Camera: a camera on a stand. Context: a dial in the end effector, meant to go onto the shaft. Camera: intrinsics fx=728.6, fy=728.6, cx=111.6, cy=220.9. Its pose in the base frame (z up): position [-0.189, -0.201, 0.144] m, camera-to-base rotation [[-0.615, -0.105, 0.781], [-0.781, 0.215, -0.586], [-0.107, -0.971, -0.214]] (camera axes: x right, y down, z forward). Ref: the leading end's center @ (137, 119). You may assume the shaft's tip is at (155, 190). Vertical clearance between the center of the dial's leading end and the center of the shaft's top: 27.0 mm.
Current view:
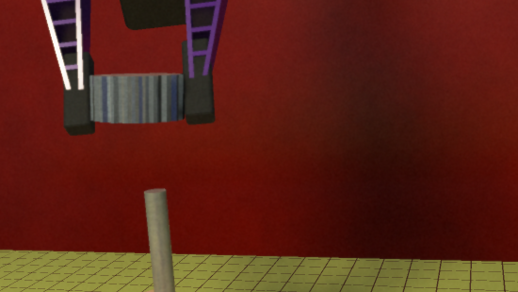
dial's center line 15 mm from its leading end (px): (137, 76)
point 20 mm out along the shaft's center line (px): (149, 136)
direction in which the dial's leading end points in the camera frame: [0.02, 0.97, 0.23]
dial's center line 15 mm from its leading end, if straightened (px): (133, 76)
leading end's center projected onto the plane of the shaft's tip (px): (144, 192)

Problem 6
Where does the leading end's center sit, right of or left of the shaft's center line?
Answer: left

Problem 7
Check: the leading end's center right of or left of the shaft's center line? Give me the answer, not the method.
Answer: left

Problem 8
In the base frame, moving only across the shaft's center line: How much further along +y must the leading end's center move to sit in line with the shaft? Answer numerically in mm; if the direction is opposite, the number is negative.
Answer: -4.0

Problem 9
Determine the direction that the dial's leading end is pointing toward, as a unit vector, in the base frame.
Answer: [0.06, 0.06, -1.00]

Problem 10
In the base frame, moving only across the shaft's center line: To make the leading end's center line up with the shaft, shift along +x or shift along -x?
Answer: -x

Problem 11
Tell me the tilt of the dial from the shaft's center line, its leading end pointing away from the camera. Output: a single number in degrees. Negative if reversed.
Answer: 0

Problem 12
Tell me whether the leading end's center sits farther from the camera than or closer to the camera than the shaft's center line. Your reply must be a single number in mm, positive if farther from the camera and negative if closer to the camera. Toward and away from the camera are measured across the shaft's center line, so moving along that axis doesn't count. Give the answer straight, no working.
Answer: -1.6

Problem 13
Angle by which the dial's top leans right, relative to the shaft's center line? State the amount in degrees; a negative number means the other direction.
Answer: 5

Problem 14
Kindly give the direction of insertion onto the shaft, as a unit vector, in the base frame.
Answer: [0.00, 0.00, -1.00]

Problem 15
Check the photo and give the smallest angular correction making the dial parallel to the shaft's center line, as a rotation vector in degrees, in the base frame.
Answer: [-4, 4, 0]
